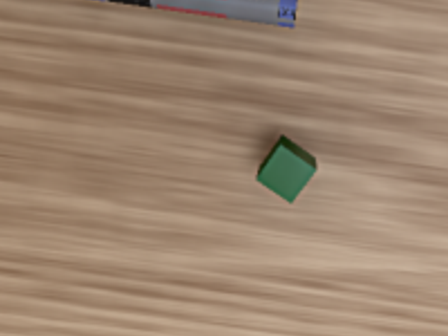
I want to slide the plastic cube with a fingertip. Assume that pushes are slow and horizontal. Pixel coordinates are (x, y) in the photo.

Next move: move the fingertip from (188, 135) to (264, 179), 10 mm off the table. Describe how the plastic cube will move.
It slides, and turns counterclockwise by about 40° (seen from above).
